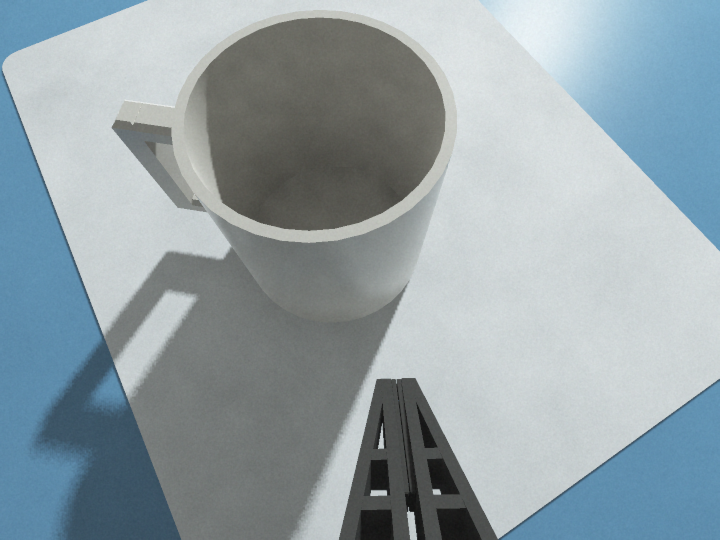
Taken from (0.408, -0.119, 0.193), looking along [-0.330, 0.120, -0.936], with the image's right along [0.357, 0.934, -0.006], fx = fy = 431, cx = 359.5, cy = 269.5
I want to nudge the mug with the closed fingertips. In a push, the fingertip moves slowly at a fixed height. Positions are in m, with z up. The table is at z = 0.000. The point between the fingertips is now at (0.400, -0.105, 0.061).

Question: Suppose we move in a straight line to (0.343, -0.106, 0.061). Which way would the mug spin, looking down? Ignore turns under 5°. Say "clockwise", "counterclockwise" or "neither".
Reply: neither
